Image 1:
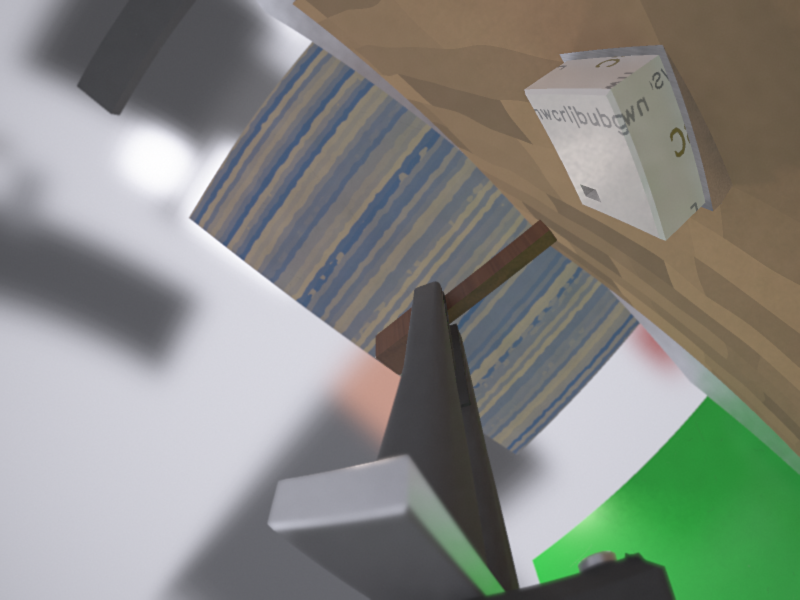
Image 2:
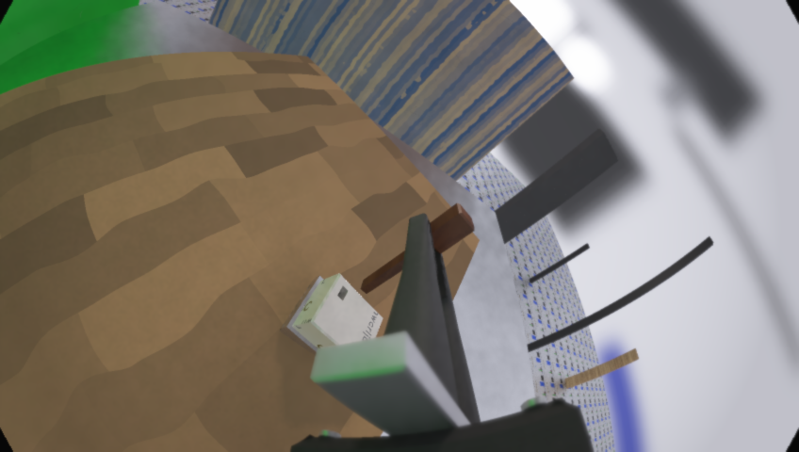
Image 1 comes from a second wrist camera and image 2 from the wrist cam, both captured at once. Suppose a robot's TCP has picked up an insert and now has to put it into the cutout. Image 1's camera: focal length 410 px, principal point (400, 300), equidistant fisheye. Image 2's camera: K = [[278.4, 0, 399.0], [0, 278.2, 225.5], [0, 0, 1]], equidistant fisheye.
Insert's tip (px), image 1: (548, 229)
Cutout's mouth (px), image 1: (590, 193)
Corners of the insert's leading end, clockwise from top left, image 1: (540, 219), (550, 229), (557, 240), (547, 229)
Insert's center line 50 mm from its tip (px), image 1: (423, 327)
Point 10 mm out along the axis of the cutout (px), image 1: (568, 211)
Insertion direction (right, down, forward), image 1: [0.78, -0.61, -0.10]
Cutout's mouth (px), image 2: (342, 293)
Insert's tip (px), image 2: (364, 286)
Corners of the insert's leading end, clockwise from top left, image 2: (363, 279), (368, 284), (366, 294), (360, 289)
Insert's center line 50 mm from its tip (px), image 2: (437, 236)
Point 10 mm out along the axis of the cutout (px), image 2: (354, 289)
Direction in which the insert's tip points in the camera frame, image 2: [-0.73, 0.56, 0.38]
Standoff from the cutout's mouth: 18.8 mm
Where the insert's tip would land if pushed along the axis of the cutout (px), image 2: (342, 294)
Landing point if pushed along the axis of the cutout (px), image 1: (592, 193)

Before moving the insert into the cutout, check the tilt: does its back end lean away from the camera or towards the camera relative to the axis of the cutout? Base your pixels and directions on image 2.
Away

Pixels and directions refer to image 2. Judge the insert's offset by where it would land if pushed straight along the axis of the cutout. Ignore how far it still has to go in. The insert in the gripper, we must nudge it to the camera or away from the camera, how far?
Away from the camera, 0.9 mm.

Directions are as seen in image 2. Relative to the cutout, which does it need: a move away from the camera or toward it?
away

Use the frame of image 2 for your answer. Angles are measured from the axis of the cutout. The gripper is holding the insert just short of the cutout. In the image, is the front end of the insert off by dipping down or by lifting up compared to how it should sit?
down
